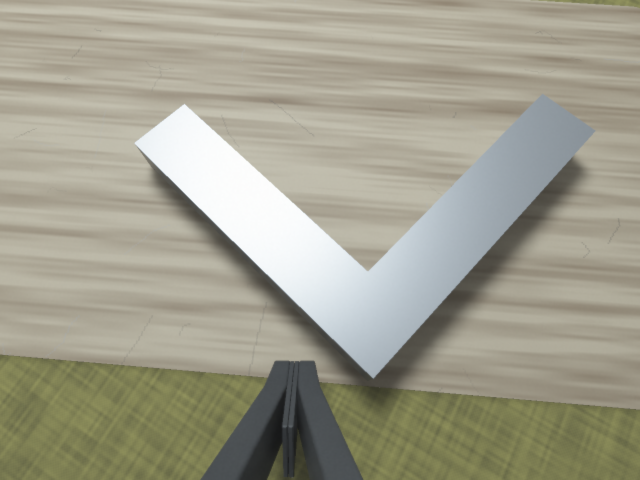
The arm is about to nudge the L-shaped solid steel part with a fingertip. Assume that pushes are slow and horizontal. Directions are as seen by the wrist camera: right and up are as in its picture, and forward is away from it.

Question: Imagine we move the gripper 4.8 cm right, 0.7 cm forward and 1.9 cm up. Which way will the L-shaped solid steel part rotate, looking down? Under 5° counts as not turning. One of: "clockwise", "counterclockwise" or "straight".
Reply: counterclockwise

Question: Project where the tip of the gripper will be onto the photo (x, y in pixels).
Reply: (412, 331)

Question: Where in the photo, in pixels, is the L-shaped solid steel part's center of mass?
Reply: (367, 222)
